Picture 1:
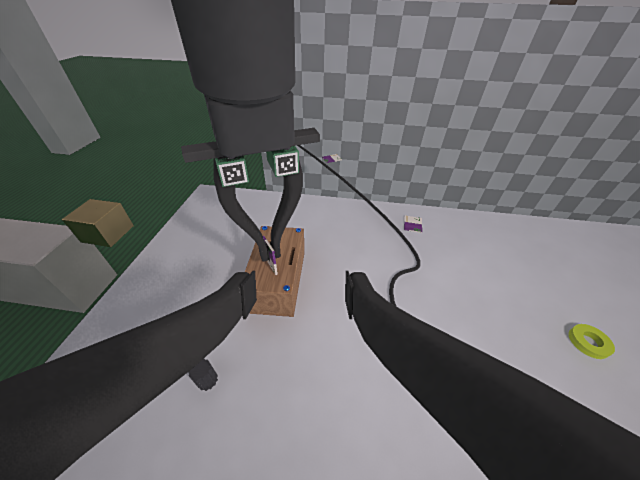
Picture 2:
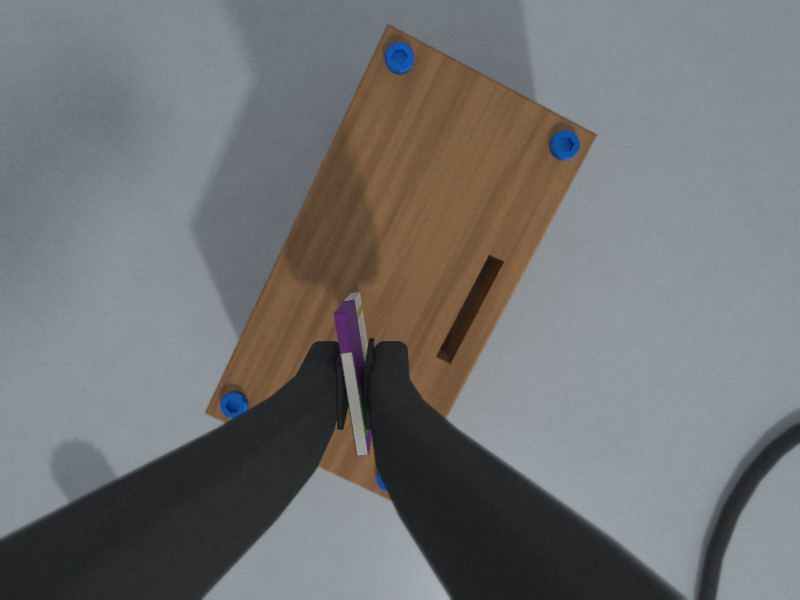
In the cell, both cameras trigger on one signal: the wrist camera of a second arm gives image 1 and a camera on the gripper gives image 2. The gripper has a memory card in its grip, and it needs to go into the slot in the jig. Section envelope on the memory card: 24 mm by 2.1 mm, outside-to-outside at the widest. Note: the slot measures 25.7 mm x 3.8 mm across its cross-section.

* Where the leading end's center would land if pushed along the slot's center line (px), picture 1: (271, 267)
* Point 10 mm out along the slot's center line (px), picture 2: (476, 317)
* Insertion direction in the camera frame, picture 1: [-0.01, 0.71, 0.70]
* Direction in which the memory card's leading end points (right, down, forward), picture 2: [0.00, -0.11, 0.99]
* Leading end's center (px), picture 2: (363, 345)
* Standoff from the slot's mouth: 0.3 mm
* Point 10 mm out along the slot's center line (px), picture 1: (291, 248)
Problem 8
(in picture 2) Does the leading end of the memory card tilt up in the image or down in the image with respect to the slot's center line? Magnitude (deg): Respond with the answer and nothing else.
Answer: Down, 1 deg
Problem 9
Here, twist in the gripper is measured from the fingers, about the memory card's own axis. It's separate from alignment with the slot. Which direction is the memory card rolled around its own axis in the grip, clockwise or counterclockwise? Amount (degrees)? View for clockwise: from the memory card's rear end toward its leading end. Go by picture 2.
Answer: Counterclockwise, 8 deg
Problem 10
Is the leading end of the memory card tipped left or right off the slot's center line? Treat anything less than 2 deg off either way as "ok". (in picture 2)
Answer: ok
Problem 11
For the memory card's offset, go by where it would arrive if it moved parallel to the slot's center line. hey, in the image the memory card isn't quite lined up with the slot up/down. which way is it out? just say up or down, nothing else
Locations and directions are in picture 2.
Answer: down
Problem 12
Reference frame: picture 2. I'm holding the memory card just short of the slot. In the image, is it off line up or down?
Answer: down
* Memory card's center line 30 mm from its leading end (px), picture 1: (268, 244)
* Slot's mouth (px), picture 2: (469, 309)
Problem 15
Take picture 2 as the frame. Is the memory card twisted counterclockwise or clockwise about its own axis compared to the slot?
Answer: Counterclockwise
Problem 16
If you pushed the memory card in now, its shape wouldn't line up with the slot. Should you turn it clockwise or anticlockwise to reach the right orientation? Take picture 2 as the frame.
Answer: Turn it clockwise.
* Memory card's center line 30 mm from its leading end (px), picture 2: (352, 382)
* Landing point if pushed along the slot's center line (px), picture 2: (363, 345)
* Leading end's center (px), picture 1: (271, 267)
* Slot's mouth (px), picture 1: (291, 255)
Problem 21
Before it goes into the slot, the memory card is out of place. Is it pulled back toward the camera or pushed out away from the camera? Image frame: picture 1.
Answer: Pulled back
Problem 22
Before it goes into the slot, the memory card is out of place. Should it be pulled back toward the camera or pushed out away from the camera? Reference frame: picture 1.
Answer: Pushed out
